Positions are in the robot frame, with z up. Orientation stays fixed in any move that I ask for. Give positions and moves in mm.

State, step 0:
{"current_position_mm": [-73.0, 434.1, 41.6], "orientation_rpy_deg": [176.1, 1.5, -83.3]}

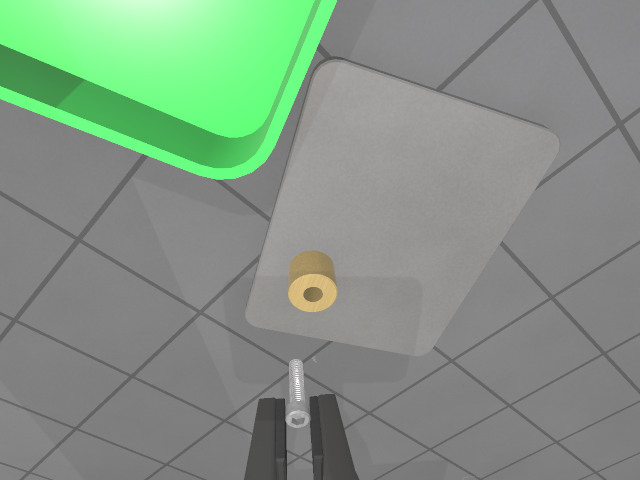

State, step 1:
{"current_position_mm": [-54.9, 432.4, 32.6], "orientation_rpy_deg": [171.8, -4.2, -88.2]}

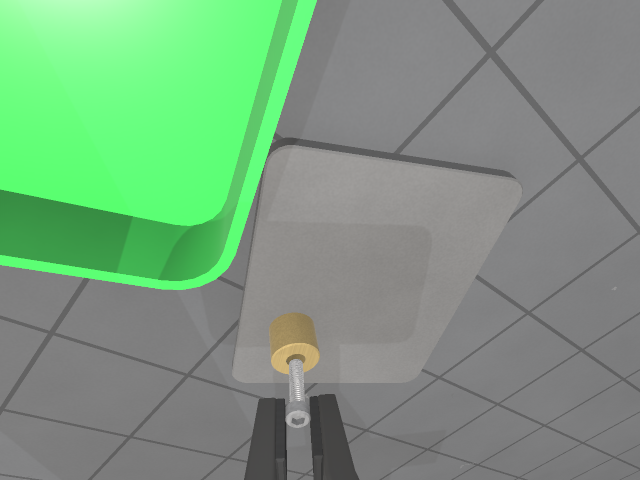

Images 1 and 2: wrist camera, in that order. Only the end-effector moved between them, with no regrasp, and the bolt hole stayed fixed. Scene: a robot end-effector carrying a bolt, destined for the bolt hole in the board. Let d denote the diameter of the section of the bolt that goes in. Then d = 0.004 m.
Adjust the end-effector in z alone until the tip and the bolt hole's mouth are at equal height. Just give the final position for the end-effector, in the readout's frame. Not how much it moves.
[-54.9, 432.4, 32.2]
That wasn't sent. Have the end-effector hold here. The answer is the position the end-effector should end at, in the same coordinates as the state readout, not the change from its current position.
[-54.9, 432.4, 32.6]
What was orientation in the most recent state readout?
[171.8, -4.2, -88.2]
